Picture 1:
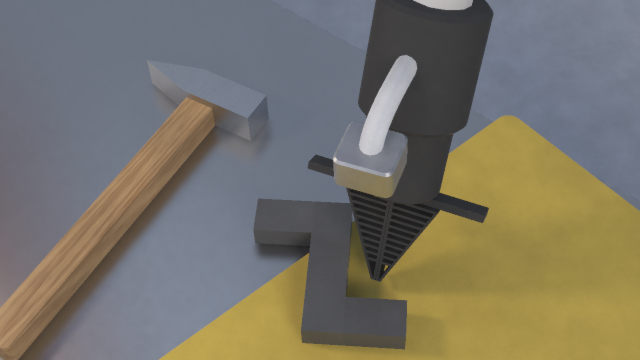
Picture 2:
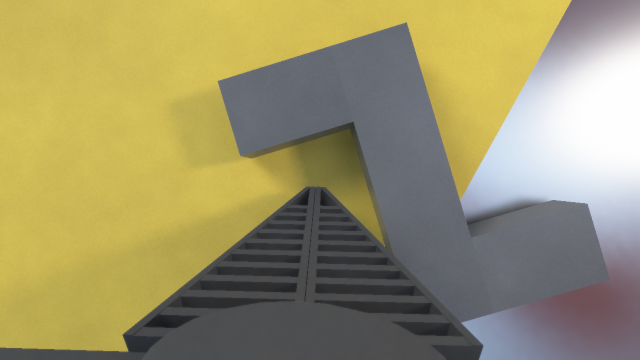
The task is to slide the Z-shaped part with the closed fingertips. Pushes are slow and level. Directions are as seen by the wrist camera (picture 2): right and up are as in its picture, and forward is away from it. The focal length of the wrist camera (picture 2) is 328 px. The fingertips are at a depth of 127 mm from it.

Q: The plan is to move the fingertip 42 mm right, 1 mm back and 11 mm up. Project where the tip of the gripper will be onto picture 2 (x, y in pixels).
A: (424, 172)

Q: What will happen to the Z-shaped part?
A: It slides along with almost no turn.
